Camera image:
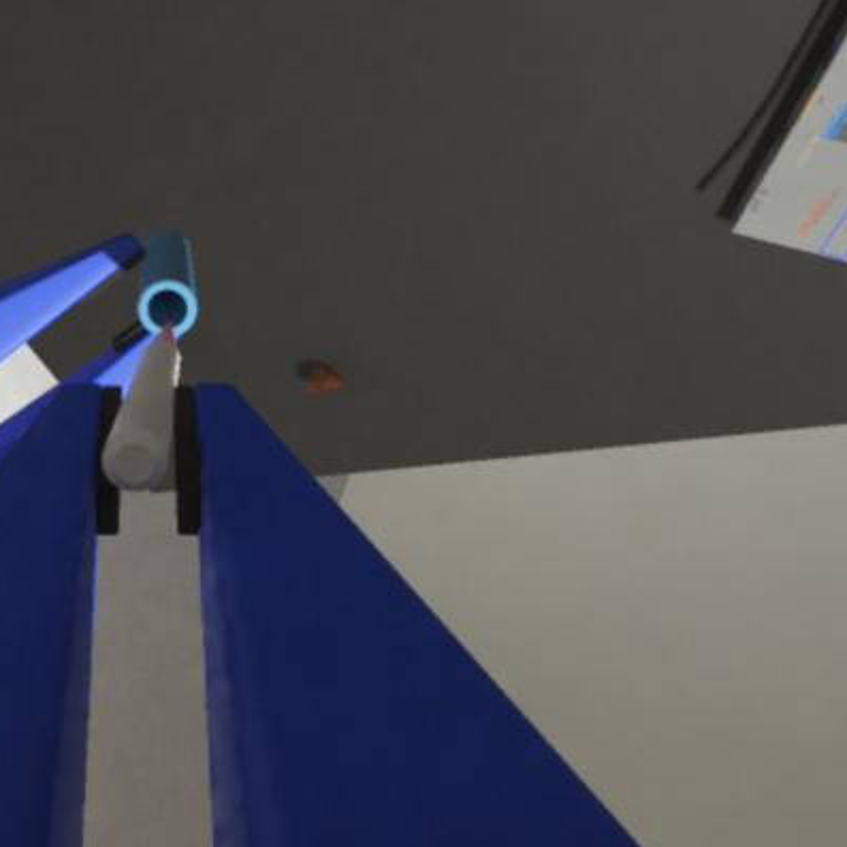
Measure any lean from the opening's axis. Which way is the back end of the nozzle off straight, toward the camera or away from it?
Toward the camera, by 11°.
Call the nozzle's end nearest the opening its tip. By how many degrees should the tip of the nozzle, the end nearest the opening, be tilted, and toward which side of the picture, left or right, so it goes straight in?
2° to the left
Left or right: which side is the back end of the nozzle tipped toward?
Left
